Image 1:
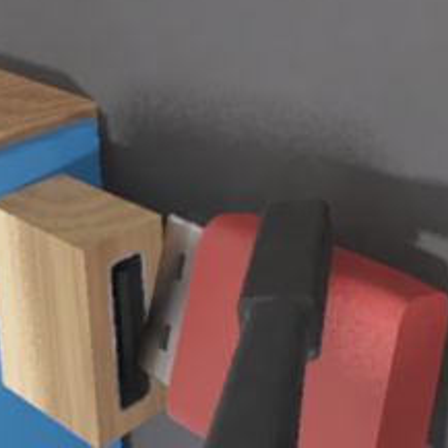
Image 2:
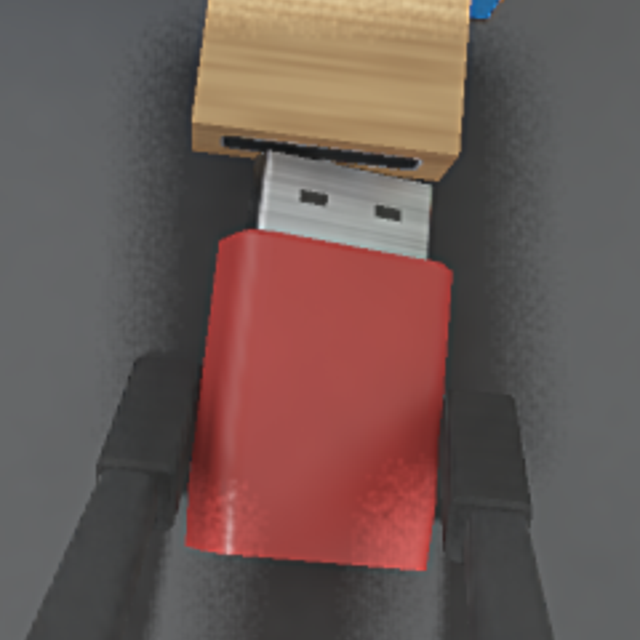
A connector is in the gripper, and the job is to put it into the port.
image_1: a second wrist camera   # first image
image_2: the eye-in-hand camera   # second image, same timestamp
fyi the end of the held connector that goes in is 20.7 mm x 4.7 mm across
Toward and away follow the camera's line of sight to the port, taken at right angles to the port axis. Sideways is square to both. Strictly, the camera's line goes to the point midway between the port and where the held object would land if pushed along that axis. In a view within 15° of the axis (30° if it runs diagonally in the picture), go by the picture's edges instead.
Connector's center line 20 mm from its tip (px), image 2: (328, 350)
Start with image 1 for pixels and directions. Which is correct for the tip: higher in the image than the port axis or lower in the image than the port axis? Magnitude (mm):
6 mm higher
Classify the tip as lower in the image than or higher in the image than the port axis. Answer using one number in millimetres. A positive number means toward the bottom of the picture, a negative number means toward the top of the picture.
-6
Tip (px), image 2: (345, 170)
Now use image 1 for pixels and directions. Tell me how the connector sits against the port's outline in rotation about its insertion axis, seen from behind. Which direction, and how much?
Clockwise, 19 degrees
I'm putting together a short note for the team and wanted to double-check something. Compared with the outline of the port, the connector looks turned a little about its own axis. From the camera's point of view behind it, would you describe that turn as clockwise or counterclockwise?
Clockwise
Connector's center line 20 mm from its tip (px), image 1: (270, 341)
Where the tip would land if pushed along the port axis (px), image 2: (346, 169)
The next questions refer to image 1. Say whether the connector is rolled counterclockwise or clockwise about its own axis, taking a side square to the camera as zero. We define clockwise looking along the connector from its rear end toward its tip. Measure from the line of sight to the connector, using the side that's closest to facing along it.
Counterclockwise
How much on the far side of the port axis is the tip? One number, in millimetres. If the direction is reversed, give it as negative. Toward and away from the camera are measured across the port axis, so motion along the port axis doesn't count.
2
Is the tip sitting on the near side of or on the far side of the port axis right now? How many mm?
2 mm to the far side
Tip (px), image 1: (164, 289)
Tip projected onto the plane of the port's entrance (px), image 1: (164, 288)
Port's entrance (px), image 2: (320, 153)
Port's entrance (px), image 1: (130, 331)
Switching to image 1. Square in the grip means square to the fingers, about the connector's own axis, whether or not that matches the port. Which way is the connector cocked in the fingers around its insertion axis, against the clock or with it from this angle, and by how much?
With the clock, 24°
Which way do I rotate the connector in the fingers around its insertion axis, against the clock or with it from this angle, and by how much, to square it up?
Against the clock, 24°
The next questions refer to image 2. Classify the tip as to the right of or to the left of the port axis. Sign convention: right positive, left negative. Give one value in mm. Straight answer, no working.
3
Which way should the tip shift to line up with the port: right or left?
Left
